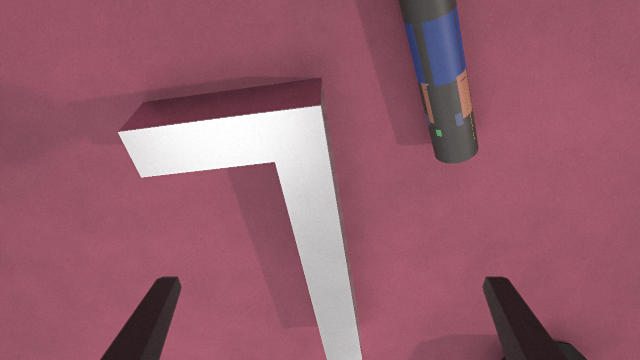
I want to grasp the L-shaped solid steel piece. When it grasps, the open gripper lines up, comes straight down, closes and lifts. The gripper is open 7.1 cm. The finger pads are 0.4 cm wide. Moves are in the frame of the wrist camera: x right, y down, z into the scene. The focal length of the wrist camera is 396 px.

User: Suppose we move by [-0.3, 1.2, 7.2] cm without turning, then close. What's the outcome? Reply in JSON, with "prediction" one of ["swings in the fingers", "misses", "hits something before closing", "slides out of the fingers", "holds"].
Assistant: {"prediction": "misses"}

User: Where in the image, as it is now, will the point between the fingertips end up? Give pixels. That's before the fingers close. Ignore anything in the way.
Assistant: [318, 266]

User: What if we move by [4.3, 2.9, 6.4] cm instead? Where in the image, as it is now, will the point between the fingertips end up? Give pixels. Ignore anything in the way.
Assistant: [435, 313]
